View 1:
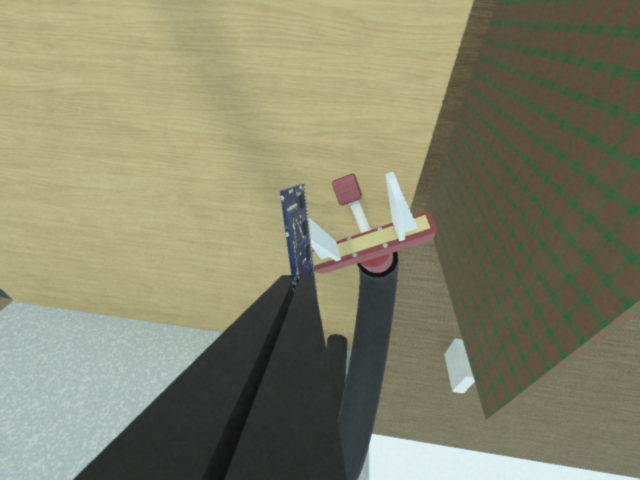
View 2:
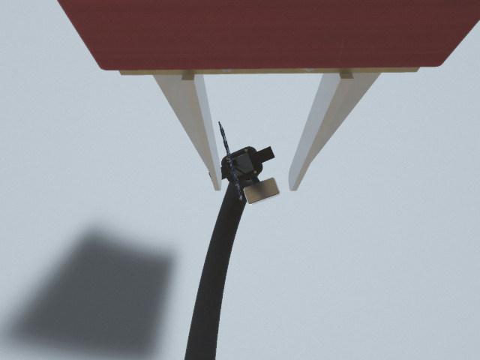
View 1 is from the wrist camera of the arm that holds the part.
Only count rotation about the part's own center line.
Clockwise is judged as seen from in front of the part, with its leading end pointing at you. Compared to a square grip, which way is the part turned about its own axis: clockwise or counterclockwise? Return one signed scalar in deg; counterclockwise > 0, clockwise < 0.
-7.5
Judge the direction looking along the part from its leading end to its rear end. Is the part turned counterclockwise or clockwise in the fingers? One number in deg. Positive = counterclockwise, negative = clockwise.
-7.5
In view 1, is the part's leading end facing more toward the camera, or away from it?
away
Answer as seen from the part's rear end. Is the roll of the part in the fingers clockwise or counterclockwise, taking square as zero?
counterclockwise
